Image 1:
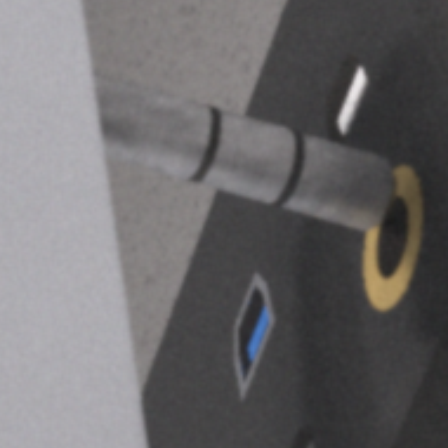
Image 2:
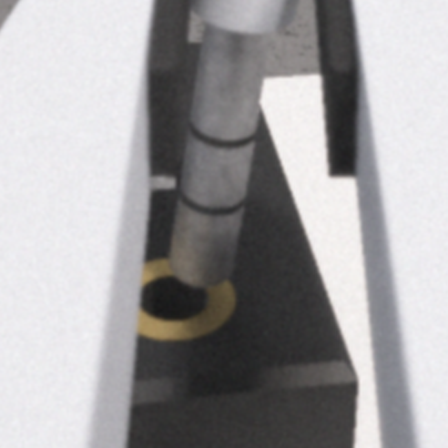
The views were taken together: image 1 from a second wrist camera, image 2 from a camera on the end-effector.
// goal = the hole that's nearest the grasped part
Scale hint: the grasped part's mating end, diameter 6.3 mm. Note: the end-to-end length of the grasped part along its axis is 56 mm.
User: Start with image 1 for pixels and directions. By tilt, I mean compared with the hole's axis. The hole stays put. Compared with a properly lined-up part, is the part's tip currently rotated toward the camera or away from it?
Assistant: The tip is rotated 5° away from the camera.

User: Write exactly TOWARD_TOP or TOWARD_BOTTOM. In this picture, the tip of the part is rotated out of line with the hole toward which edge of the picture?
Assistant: TOWARD_BOTTOM

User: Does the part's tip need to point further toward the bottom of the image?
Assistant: No
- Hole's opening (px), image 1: x=392, y=237
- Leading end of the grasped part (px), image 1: x=384, y=196
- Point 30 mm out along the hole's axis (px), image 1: x=49, y=167
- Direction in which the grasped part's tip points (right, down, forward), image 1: [0.93, 0.29, 0.23]
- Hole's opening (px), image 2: x=172, y=298
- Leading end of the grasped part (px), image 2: x=199, y=273
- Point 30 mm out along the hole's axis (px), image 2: x=179, y=23
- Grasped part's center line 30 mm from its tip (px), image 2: x=242, y=4
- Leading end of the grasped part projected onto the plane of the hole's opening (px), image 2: x=199, y=286
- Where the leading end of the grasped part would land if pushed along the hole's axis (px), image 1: x=400, y=200

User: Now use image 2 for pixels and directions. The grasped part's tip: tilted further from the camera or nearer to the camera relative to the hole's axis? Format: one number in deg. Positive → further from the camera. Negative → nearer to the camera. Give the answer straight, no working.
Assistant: 1
